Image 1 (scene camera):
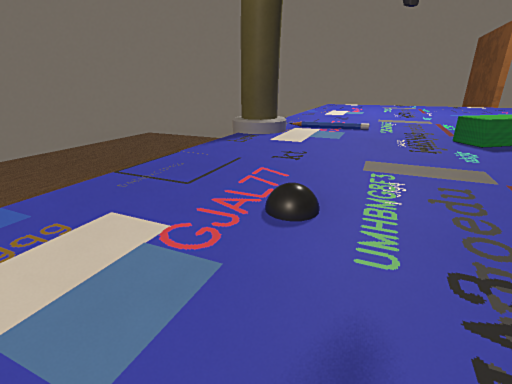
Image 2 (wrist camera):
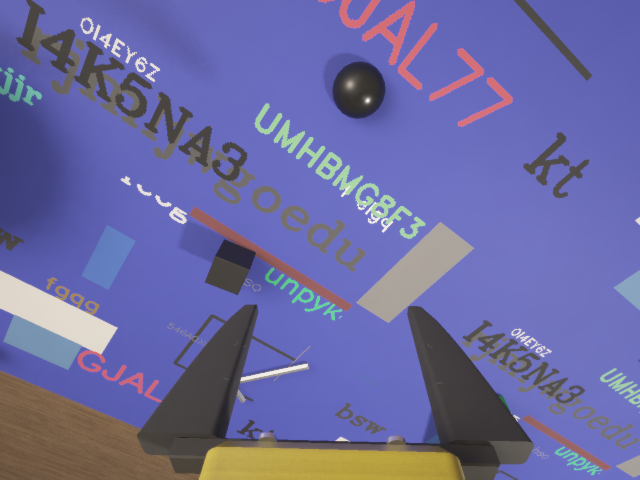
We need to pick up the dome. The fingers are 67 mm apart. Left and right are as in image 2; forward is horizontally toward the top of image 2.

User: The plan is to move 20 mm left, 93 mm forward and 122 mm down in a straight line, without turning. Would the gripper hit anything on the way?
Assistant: Yes.
